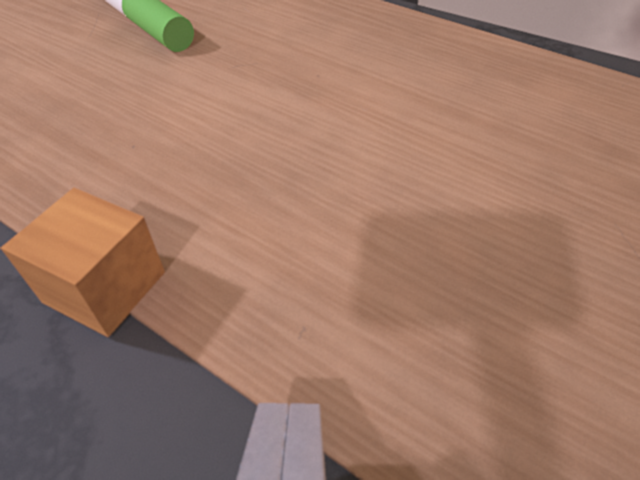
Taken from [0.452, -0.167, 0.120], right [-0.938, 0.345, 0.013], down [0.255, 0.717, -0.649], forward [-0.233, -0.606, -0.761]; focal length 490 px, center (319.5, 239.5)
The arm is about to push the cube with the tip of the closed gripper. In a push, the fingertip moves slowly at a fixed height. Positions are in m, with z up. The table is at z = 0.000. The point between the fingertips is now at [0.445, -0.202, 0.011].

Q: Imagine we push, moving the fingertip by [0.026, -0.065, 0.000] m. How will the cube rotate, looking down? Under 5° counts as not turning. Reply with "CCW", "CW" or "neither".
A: CCW
